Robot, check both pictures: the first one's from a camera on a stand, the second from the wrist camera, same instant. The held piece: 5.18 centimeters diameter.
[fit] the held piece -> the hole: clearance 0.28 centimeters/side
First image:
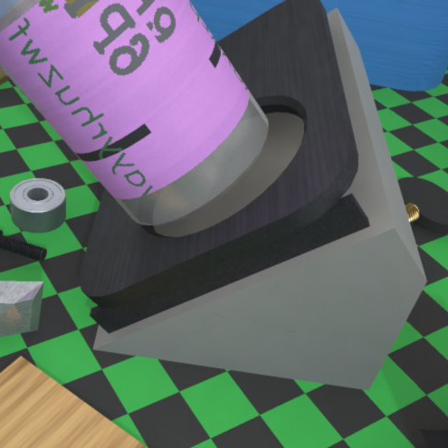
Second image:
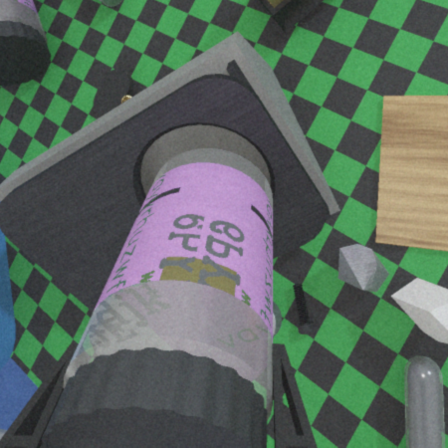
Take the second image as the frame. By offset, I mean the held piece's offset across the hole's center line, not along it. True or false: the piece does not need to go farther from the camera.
True
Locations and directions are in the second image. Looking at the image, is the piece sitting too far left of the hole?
No
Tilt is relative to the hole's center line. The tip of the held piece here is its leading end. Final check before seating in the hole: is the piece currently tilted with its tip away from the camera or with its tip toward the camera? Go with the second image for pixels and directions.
It is tilted with its tip 2° toward the camera.
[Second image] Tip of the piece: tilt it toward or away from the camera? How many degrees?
Away, 2°
